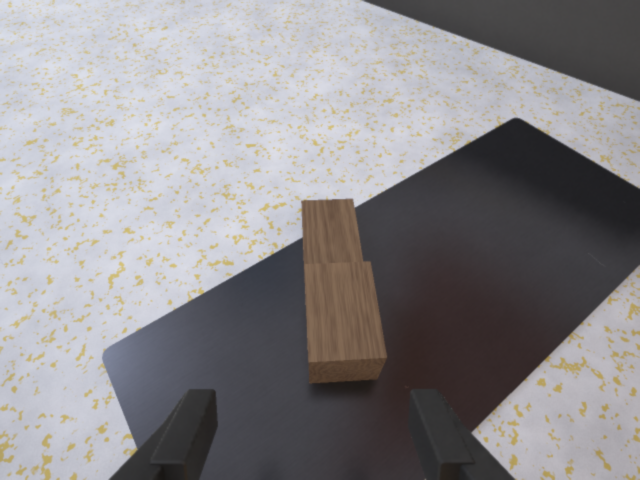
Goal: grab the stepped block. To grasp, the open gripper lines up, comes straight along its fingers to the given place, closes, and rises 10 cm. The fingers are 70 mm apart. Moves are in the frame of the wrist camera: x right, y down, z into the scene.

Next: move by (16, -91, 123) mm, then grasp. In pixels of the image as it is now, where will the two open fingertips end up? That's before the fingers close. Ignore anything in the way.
(289, 197) and (389, 198)

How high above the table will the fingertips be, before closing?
87 mm

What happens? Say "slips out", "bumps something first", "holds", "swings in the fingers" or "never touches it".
never touches it

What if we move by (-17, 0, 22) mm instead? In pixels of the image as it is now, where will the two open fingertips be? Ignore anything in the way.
(191, 384) and (355, 384)

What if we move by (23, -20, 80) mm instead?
(295, 311) and (416, 312)
